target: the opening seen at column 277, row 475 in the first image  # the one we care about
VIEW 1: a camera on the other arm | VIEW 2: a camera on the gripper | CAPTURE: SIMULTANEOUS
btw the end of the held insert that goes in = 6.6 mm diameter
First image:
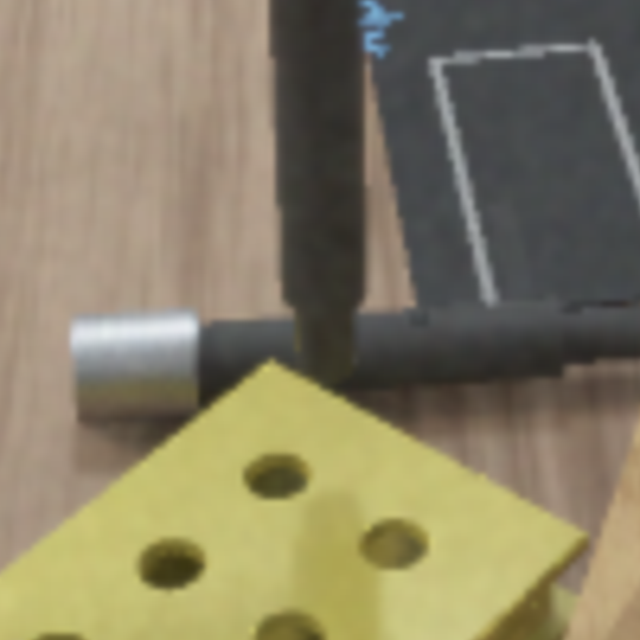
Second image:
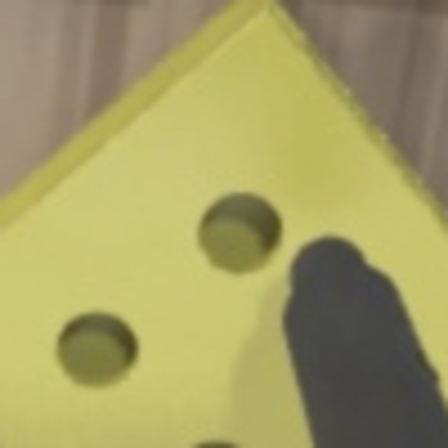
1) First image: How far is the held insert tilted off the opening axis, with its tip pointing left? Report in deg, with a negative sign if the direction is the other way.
+1
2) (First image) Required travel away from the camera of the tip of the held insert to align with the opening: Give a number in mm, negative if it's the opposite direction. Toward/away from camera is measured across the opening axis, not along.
-2
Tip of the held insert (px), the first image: (326, 365)
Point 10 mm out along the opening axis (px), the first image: (272, 406)
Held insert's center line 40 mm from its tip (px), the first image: (317, 60)
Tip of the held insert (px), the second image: (328, 273)
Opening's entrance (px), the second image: (241, 234)
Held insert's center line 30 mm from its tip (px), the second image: (379, 423)
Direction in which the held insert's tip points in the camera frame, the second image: [-0.04, -0.49, 0.87]
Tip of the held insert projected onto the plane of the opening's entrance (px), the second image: (313, 220)
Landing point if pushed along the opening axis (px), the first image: (332, 459)
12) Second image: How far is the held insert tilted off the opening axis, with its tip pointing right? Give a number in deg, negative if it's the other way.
-1
